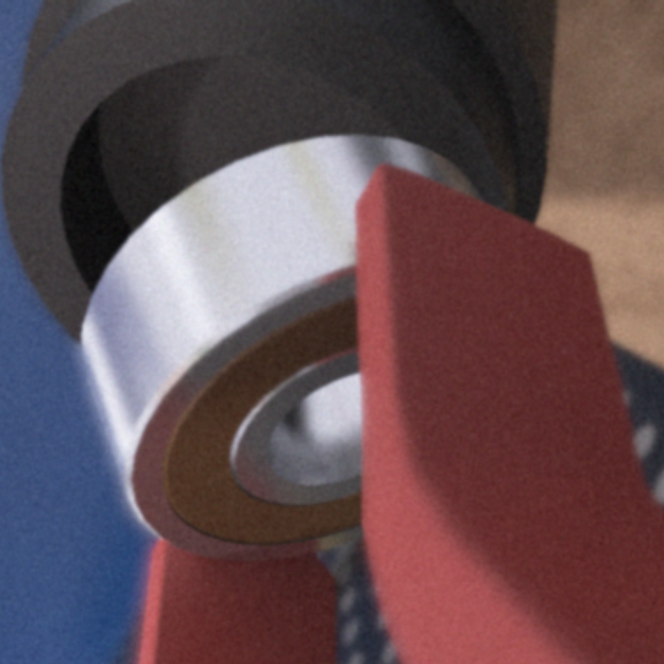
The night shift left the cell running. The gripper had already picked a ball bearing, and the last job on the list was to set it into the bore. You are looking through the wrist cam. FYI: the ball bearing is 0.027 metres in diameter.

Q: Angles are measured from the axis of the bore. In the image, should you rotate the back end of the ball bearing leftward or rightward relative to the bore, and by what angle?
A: Leftward, 31°

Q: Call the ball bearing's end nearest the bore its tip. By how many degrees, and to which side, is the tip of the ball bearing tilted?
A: 31° to the left

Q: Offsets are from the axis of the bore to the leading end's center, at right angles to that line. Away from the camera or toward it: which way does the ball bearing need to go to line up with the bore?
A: away

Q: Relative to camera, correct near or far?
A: Far

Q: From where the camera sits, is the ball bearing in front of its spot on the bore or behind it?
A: in front

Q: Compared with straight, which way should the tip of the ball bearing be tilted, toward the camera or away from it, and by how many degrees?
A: Away from the camera, 2°

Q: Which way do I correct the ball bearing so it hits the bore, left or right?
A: left

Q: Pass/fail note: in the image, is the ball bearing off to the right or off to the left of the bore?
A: Off to the right

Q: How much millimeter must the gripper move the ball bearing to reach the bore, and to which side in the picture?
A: 3.9 mm to the left
